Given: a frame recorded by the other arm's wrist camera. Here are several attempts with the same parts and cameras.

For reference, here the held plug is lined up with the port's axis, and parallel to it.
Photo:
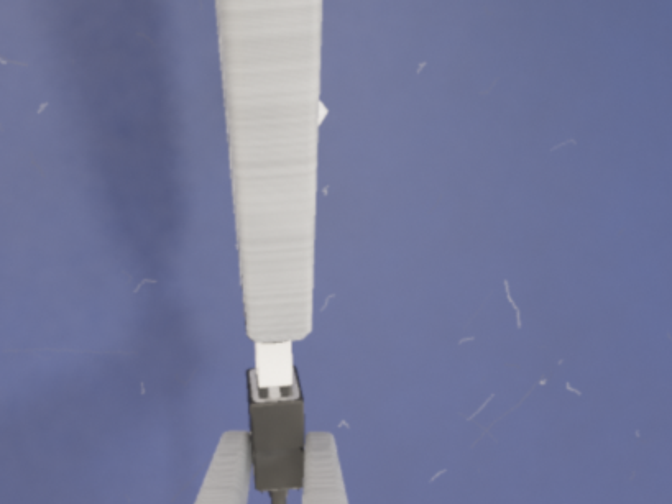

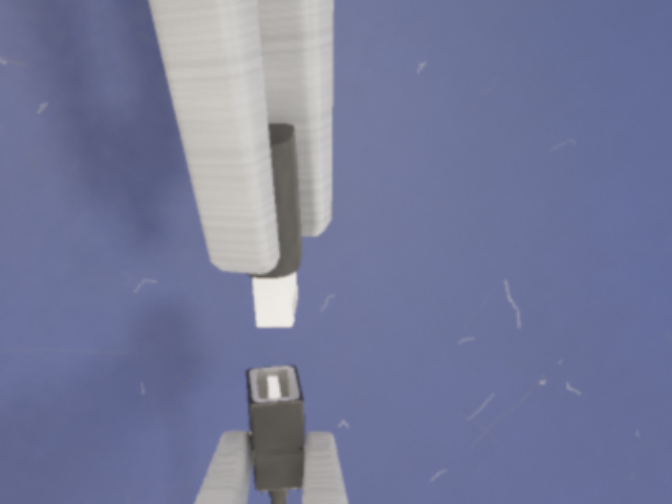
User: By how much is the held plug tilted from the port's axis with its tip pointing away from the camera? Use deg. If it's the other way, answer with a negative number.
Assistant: 0.9
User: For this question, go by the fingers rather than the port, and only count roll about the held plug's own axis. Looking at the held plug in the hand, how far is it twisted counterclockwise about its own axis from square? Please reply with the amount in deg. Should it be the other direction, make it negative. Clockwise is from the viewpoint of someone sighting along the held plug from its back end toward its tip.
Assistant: 21.7
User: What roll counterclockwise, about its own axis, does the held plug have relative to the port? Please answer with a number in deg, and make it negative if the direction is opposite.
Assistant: -11.4
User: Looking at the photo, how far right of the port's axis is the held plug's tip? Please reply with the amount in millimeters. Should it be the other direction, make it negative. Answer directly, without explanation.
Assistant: 1.3
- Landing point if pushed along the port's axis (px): x=280, y=387
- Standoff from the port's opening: 16.8 mm

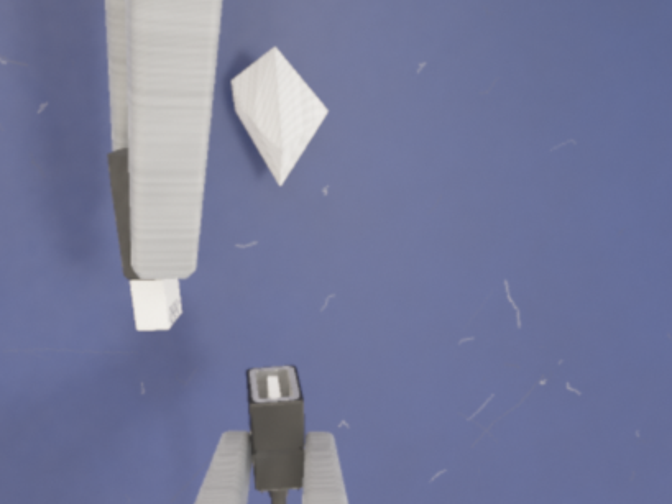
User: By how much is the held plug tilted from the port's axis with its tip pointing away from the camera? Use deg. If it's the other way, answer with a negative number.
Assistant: -8.3
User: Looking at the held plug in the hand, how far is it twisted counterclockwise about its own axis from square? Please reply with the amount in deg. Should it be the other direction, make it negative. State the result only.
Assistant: -23.9
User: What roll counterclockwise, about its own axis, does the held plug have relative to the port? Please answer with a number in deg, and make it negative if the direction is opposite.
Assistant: -12.3
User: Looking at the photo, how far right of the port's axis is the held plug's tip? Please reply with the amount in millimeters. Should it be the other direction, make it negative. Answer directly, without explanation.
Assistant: -22.8
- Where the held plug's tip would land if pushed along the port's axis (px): x=166, y=373
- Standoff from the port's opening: 12.4 mm

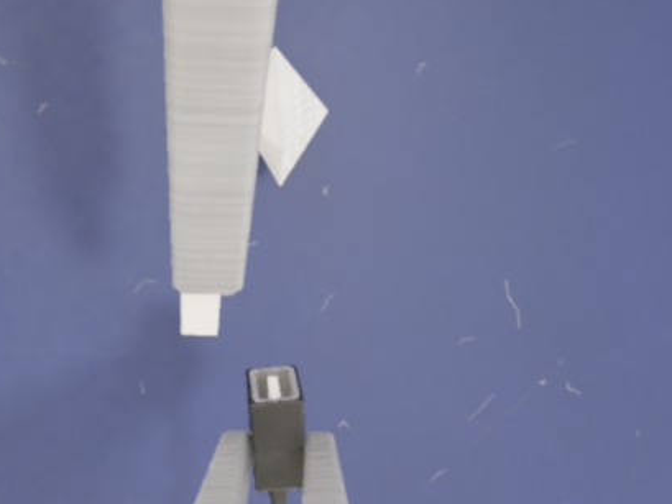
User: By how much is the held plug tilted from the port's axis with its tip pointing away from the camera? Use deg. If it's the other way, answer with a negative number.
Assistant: 8.2
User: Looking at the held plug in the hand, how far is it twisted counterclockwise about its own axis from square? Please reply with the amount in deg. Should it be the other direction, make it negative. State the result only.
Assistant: -0.4
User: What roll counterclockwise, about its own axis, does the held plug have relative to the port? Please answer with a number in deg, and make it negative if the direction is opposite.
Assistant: 0.3
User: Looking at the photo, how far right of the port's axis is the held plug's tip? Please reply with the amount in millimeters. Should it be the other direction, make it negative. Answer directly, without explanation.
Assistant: -14.2
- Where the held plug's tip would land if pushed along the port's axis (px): x=206, y=399
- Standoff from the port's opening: 18.3 mm
